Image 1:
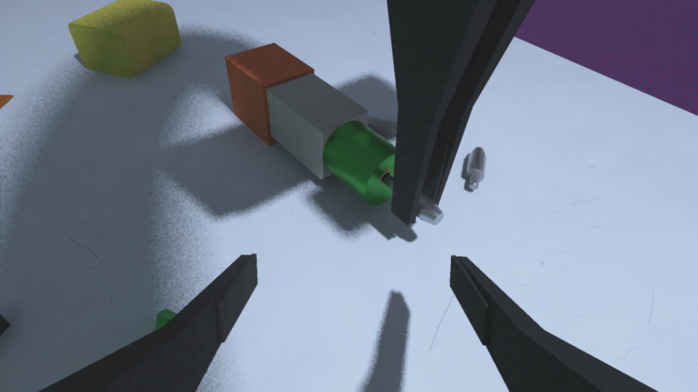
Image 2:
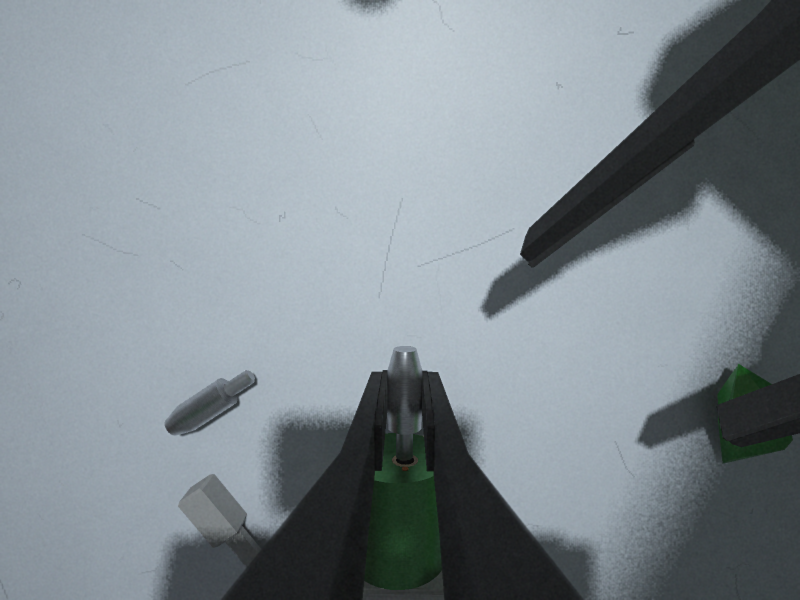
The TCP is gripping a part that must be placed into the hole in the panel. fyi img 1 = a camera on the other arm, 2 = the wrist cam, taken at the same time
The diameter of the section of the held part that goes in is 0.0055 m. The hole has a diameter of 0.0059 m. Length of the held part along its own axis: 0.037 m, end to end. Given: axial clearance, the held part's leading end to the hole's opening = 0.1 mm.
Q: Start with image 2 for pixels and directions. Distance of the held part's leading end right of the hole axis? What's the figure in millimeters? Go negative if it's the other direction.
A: -0.2
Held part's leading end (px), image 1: [386, 178]
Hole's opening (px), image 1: [385, 177]
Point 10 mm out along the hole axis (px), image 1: [399, 187]
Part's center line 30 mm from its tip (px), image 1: [428, 211]
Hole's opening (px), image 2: [405, 460]
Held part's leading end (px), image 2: [404, 458]
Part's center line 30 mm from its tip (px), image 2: [404, 369]
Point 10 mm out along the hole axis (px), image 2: [405, 431]
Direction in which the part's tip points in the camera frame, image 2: [0.00, 0.98, 0.19]
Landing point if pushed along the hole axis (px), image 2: [404, 458]
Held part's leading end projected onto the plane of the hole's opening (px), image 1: [385, 178]

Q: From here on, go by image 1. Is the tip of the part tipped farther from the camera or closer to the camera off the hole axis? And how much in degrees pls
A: 0 deg

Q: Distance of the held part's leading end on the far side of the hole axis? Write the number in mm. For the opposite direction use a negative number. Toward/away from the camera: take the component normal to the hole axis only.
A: +0.8

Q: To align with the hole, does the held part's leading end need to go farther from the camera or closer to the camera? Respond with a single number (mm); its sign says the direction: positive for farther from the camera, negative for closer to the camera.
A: -0.8
